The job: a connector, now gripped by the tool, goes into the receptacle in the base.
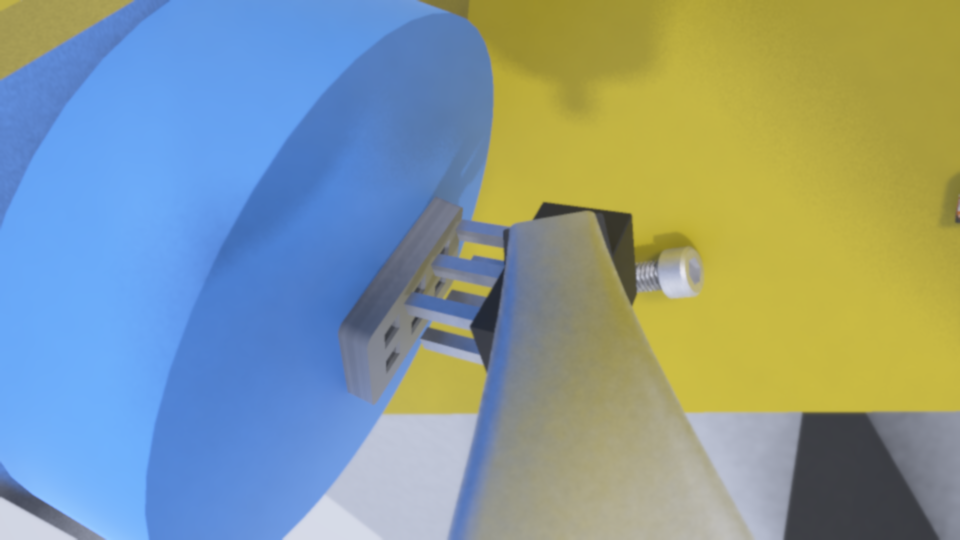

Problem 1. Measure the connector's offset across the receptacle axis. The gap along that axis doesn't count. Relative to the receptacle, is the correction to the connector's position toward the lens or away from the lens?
Away from the lens
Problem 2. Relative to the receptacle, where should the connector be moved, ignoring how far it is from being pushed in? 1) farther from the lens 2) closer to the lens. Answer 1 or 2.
1
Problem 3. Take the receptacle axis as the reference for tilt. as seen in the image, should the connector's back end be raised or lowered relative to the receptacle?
it should be lowered.
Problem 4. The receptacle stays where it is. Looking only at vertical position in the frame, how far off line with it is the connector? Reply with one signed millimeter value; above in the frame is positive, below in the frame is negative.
+7.5 mm
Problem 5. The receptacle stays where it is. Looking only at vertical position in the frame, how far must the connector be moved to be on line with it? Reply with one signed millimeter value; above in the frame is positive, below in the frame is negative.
-7.5 mm
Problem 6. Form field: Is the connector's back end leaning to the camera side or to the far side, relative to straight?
The back end leans 18° to the camera side.
